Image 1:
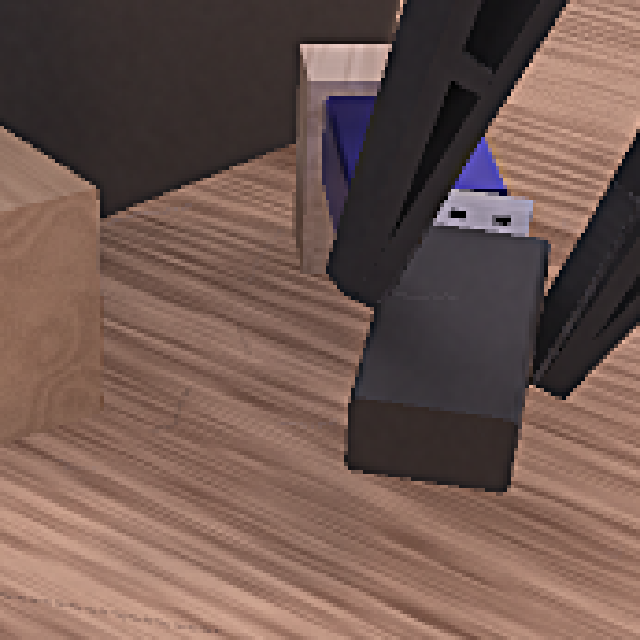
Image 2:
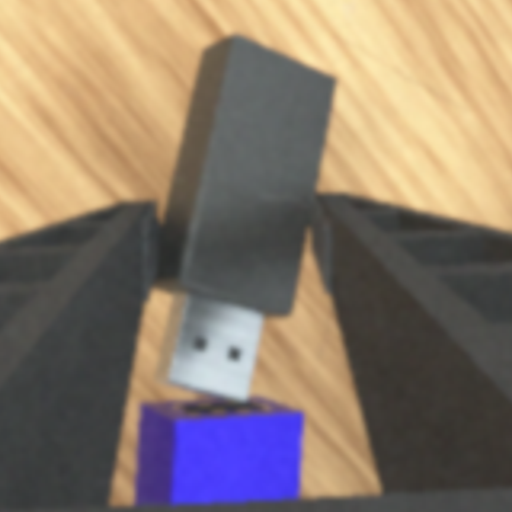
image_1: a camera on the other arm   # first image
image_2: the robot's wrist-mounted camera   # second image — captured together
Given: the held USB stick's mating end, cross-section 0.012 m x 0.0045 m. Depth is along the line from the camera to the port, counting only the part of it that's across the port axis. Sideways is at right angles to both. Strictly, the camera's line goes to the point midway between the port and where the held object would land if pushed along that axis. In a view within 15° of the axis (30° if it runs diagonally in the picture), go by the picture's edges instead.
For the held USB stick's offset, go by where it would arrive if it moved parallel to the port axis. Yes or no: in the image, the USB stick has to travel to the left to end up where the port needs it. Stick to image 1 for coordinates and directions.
Yes
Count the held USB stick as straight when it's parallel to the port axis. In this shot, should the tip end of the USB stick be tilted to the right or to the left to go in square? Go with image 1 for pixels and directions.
It should be tilted to the left.
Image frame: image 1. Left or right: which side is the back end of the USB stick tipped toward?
Left
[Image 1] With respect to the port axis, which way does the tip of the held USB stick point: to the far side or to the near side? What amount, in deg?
3° to the near side
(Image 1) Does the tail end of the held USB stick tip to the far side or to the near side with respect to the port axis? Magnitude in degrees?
3° to the far side
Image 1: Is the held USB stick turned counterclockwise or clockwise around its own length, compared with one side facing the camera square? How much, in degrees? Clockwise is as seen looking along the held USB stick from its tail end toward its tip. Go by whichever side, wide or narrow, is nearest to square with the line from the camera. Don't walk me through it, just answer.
5° counterclockwise
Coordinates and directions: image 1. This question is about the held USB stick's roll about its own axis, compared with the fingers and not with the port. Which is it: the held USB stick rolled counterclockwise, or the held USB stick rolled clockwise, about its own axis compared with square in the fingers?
Counterclockwise
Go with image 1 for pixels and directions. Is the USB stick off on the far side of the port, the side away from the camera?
No
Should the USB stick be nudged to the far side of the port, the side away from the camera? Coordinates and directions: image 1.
Yes
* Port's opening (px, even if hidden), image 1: [425, 234]
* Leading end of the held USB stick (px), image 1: [483, 207]
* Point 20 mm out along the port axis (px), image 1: [449, 306]
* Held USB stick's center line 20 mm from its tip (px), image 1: [462, 301]
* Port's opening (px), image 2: [221, 407]
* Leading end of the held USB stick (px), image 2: [200, 392]
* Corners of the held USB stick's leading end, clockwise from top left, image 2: [152, 381], [167, 382], [247, 402], [230, 401]
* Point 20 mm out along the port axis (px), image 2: [230, 262]
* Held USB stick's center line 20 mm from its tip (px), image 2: [231, 245]
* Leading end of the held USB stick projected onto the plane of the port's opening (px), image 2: [198, 418]
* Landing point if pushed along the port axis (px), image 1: [479, 196]
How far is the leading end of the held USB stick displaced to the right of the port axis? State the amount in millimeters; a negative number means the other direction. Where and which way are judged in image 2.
-3.0
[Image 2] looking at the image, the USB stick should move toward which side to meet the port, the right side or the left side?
the right side
